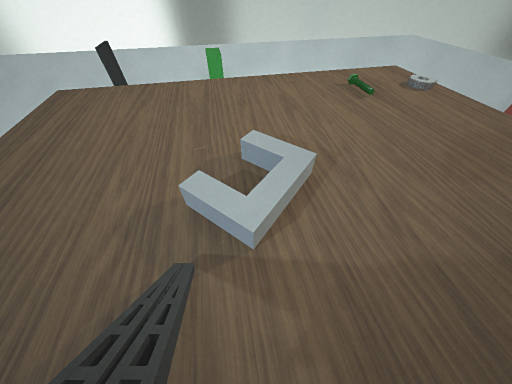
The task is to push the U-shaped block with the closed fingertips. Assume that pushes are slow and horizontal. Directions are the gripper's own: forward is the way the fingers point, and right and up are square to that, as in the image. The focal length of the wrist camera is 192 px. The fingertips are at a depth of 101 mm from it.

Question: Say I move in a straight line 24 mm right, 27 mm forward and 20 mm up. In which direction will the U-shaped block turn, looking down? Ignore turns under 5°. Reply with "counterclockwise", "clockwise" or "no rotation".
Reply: no rotation
